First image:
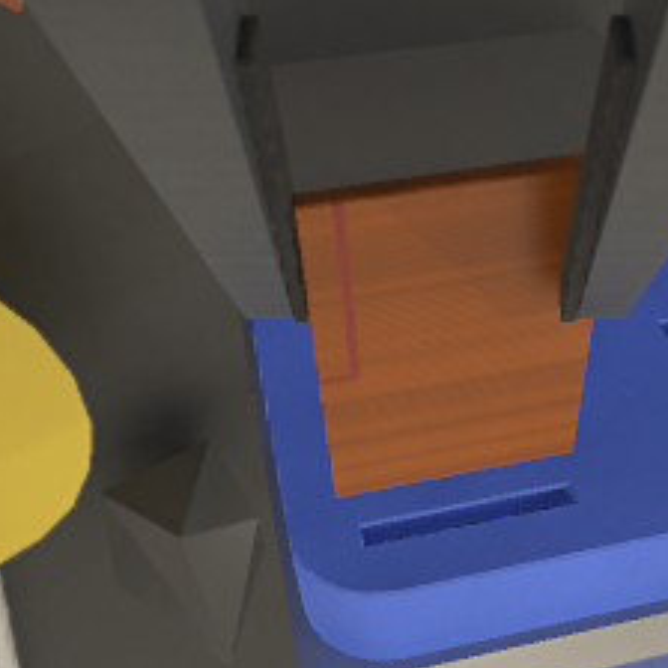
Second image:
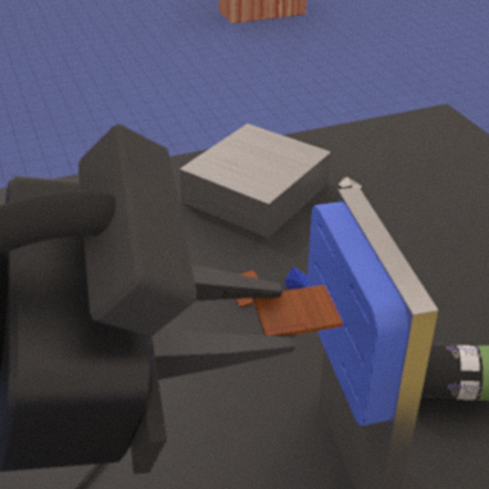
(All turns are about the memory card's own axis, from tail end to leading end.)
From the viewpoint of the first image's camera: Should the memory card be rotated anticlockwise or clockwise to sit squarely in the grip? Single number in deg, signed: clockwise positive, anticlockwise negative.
14
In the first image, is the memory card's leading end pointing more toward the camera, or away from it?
Away
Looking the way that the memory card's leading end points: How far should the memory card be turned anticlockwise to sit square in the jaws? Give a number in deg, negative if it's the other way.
-14
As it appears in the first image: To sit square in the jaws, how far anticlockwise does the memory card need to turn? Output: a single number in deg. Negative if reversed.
-14
